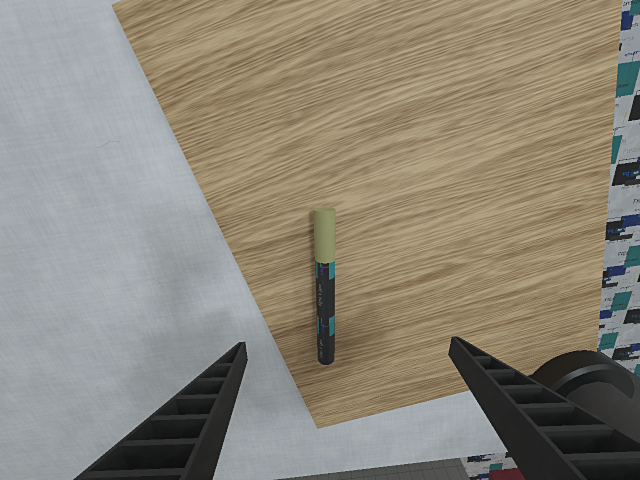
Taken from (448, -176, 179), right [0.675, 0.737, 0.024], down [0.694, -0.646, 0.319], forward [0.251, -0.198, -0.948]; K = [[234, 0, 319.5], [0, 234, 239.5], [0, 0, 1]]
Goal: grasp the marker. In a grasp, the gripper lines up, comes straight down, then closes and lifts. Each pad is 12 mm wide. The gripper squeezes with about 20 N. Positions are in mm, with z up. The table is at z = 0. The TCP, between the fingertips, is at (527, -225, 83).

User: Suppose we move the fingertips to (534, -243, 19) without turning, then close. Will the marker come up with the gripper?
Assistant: No.

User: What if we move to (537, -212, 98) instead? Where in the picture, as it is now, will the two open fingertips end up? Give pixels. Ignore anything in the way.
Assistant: (273, 371) and (502, 365)

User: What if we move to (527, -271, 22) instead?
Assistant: (228, 324) and (359, 321)

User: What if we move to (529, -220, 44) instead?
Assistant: (269, 303) and (425, 299)

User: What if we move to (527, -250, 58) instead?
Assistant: (230, 342) and (395, 338)
